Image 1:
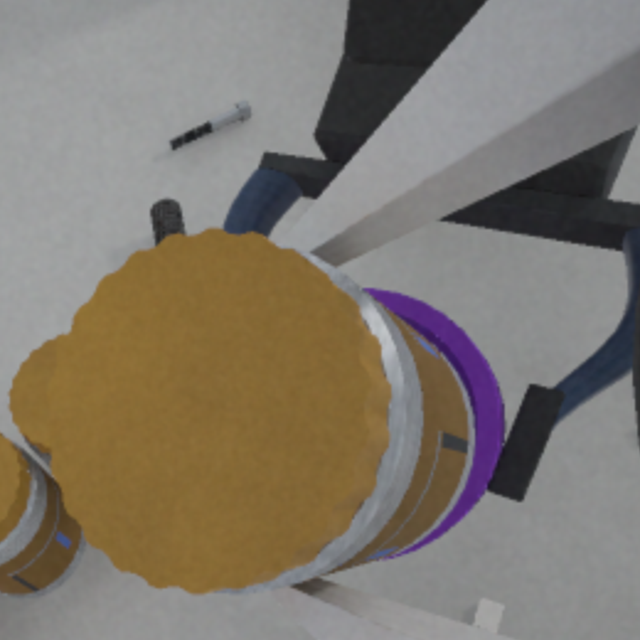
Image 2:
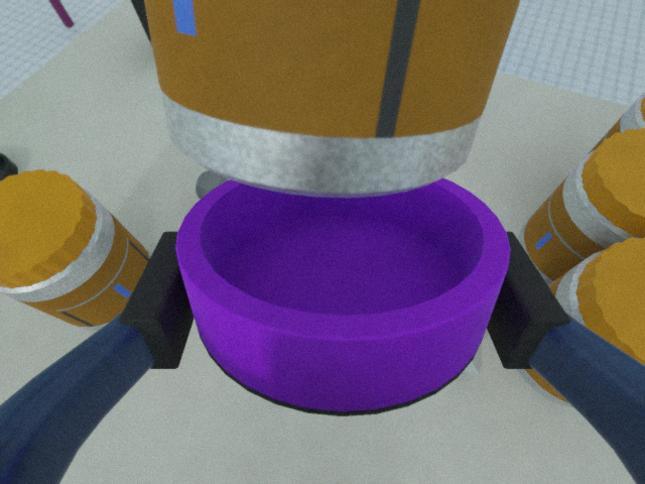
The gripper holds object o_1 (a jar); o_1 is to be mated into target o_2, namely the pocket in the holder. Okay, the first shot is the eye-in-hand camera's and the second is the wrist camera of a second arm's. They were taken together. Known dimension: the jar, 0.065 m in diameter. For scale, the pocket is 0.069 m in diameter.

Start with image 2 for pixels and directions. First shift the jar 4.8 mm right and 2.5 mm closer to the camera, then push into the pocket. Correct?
Not yet. Swing the jar's back end 5° left, pivoting on its leading end. Then make that move, and push it straight in.
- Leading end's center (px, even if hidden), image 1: (340, 439)
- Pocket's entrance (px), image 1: (345, 425)
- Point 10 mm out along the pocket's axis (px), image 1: (336, 424)
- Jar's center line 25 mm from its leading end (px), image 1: (306, 433)
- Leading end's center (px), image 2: (320, 131)
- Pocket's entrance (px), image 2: (339, 216)
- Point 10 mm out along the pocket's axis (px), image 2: (340, 180)
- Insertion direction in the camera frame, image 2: [0.01, 0.82, 0.57]
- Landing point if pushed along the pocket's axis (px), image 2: (320, 211)
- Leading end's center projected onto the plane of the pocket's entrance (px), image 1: (358, 439)

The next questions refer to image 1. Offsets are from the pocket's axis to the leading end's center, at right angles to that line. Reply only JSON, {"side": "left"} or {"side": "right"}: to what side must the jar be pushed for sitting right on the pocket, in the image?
{"side": "left"}

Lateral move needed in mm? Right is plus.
-3.5 mm
